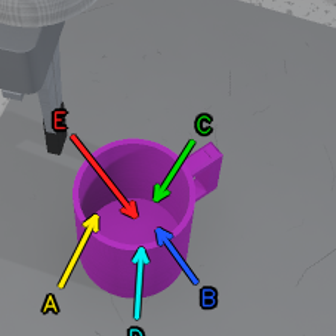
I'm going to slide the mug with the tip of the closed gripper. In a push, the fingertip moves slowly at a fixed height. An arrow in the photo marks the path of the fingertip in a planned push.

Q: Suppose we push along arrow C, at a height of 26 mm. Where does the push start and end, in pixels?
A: From (192, 142) to (156, 199)

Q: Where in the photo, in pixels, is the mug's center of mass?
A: (141, 219)

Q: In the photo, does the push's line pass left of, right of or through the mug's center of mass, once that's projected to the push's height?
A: Through it

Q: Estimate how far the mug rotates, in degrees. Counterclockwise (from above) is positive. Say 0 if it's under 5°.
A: 0
